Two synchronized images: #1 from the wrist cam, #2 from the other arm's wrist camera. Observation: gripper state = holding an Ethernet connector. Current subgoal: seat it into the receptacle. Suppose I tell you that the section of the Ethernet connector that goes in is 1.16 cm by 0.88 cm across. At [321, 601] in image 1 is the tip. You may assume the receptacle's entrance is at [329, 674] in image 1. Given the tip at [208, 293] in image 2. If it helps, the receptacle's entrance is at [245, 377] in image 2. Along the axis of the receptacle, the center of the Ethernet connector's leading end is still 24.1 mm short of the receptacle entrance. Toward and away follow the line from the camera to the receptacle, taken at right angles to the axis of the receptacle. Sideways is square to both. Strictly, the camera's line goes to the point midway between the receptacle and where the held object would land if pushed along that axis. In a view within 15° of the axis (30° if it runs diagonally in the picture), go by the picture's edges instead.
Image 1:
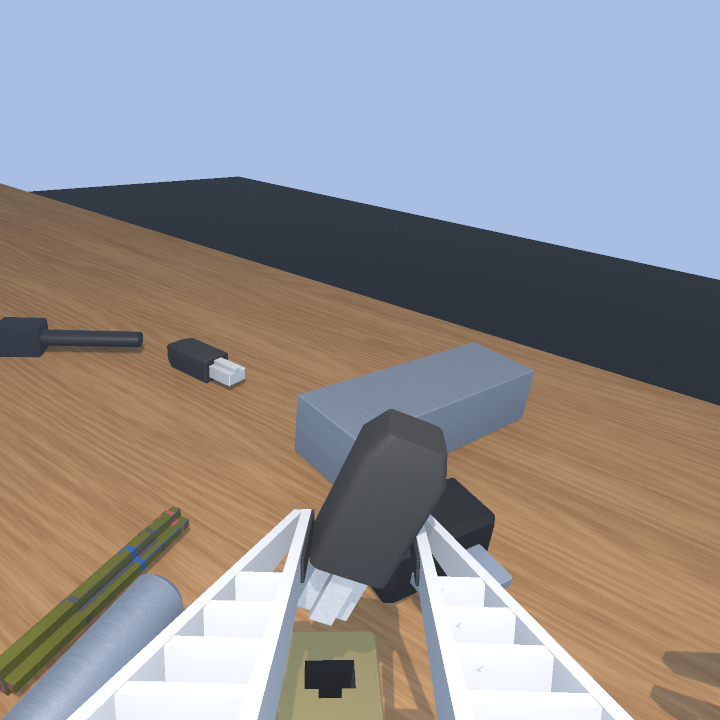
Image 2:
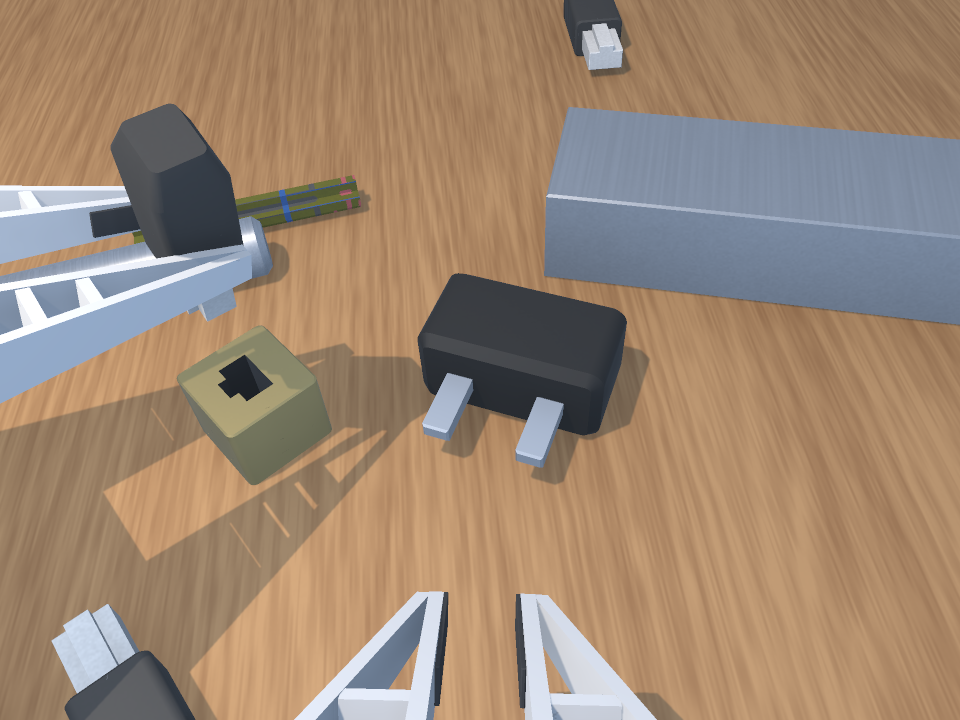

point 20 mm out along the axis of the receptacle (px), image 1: [336, 616]
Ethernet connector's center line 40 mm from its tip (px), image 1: [398, 464]
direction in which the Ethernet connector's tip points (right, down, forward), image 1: [-0.39, 0.83, 0.40]
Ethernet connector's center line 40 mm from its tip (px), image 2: [172, 170]
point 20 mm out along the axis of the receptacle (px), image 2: [220, 317]
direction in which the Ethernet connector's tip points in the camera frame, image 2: [-0.15, 0.43, 0.89]
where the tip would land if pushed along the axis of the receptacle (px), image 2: [239, 367]
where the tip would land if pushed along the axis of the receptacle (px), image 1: [315, 672]

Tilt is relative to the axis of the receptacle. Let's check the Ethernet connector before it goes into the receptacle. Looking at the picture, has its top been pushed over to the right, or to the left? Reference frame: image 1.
Right

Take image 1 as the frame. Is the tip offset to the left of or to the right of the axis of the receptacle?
left

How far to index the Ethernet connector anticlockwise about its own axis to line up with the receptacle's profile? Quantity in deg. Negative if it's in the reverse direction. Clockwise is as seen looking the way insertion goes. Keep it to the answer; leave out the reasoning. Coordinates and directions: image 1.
5

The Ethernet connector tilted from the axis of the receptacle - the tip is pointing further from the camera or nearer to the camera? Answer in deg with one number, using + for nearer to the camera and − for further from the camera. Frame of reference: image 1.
1

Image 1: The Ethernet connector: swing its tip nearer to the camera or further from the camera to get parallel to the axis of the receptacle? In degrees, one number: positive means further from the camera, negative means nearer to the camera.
1
